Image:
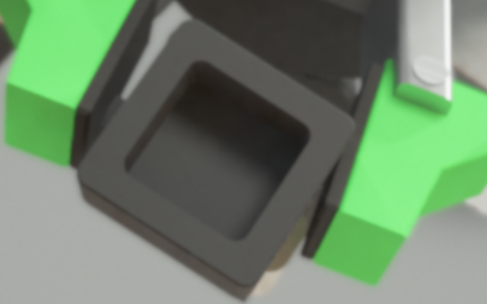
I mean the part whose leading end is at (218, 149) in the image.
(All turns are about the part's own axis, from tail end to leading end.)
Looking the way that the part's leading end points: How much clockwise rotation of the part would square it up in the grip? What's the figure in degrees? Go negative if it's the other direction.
12

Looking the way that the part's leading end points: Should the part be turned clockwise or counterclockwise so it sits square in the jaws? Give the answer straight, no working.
Clockwise
